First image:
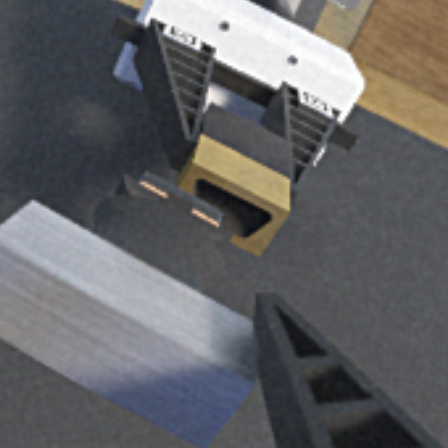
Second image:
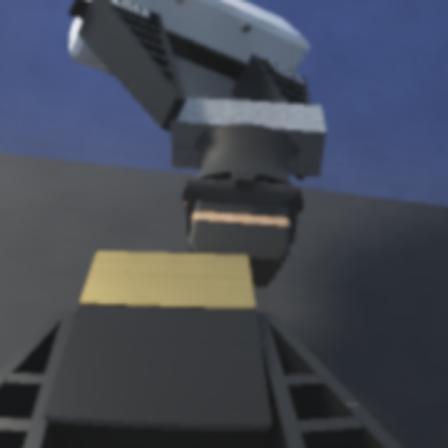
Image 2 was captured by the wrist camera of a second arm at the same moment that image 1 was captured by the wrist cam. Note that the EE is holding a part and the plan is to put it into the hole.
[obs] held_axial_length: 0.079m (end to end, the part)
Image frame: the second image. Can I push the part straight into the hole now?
Not yet. Tilt the part's rear end 6.3 degrees left and 10.5 degrees farther from the camera, pivoting on its tip. Shift the part 14.6 mm left and 0.7 mm closer to the camera. Then guide it straight in.
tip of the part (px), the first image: x=178, y=204
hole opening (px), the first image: x=227, y=211
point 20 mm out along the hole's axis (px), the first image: x=221, y=249
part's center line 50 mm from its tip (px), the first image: x=138, y=277
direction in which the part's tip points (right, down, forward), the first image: [0.23, -0.27, 0.94]
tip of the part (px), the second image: x=237, y=271
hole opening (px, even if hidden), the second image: x=171, y=290
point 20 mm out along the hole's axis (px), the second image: x=175, y=248
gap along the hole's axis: 9.1 mm
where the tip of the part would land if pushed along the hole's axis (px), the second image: x=239, y=292
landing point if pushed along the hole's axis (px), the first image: x=182, y=189
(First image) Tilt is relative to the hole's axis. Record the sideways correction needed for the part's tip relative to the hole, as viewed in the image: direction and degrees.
Left, 2.7°
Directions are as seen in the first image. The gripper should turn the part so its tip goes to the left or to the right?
So the tip goes to the left.
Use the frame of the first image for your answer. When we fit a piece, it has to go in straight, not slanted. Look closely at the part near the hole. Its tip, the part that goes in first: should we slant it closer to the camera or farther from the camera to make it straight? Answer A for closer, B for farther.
A
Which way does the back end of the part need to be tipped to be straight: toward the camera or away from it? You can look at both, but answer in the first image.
The back end needs to be tipped away from the camera.
